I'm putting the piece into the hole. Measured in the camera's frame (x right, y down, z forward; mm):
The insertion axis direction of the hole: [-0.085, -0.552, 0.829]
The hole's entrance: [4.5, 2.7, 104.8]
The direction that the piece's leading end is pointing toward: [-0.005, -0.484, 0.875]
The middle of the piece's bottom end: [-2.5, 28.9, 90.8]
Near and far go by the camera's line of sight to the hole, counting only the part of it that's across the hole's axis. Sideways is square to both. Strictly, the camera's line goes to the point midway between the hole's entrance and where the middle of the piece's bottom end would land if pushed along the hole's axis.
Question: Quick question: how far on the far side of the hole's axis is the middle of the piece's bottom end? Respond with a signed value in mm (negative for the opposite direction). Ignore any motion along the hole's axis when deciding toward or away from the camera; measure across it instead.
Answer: 13.0

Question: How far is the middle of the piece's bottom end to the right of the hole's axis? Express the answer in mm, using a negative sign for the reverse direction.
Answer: -10.6

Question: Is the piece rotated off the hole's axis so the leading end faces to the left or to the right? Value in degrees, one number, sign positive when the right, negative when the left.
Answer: 4
